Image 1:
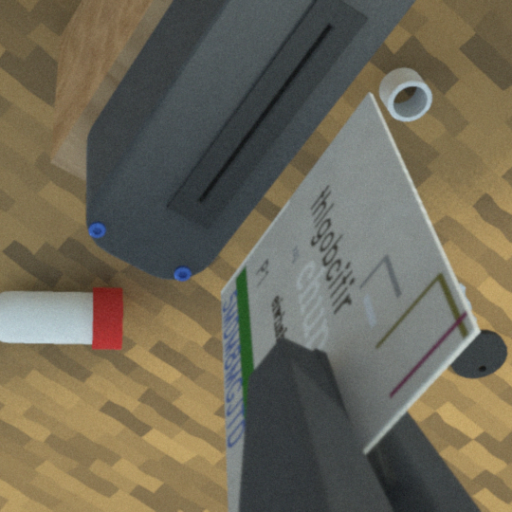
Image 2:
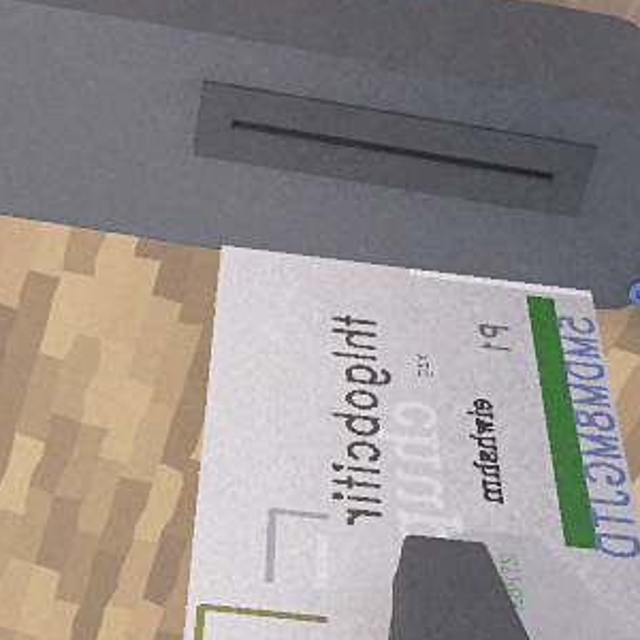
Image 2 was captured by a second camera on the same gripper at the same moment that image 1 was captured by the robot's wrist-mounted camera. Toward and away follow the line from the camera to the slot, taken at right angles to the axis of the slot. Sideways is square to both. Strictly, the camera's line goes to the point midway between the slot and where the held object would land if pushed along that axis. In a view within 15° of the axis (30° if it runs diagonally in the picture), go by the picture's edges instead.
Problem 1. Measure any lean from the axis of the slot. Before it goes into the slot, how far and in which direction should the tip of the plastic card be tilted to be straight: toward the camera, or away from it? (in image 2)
6.2° away from the camera

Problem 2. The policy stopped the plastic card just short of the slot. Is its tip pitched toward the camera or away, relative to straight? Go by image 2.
Its tip is pitched toward the camera.

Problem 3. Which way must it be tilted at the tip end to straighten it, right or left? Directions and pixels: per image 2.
left

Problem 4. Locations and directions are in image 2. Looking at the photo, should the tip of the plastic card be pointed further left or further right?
It should be pointed further left.

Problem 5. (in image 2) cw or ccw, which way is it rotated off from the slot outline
ccw

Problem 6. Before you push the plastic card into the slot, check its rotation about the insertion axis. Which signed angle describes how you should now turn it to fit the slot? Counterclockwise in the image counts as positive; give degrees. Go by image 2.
-2.1°
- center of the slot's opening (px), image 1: (262, 118)
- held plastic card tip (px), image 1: (292, 198)
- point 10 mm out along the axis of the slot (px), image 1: (268, 135)
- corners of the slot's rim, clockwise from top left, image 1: (326, 28), (330, 31), (204, 200), (200, 198)
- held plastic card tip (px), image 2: (407, 270)
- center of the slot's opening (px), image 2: (395, 152)
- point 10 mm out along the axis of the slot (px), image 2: (397, 177)
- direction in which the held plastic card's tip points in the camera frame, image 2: [0.01, -0.65, 0.76]
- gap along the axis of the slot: 41.4 mm
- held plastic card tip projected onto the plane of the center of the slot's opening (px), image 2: (394, 152)
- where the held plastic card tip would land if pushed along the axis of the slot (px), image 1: (262, 118)
